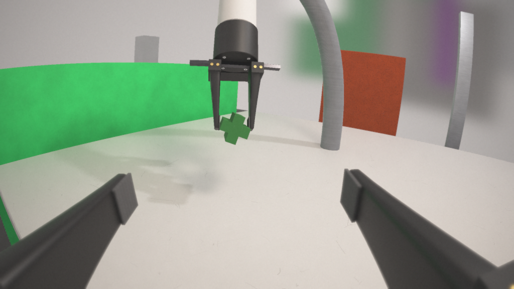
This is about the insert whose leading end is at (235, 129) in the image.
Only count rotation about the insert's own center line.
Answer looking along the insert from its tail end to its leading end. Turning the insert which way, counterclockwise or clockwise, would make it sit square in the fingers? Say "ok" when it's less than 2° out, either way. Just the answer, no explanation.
clockwise
